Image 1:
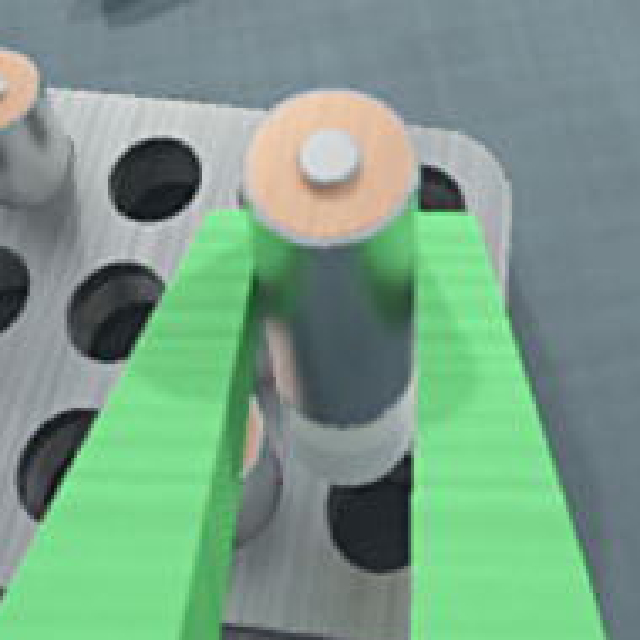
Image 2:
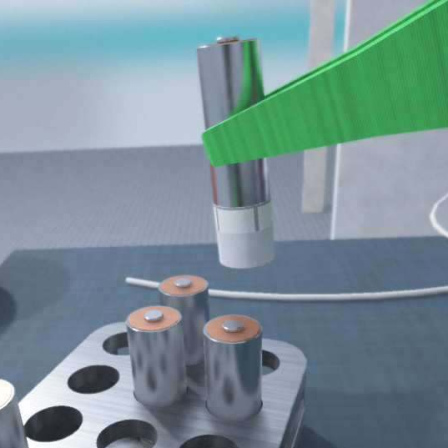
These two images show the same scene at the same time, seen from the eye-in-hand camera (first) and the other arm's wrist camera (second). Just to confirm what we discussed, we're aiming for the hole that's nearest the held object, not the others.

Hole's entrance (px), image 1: (382,507)
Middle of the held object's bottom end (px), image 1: (350,415)
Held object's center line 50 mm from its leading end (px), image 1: (334,235)
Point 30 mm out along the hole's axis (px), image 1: (377,455)
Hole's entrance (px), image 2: (254,362)
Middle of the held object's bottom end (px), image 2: (247,258)
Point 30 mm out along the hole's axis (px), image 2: (254,289)
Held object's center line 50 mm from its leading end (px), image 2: (233,98)
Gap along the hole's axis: 43 mm
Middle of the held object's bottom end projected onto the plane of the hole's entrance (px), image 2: (248,366)
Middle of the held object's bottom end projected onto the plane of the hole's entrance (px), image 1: (360,495)

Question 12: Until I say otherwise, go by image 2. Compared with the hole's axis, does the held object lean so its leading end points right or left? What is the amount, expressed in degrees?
Right, 4°

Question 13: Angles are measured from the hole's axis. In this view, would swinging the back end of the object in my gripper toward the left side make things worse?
Yes

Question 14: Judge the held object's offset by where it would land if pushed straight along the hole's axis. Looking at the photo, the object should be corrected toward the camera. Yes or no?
No

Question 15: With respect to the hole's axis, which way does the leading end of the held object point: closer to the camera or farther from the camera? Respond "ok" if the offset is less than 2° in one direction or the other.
ok
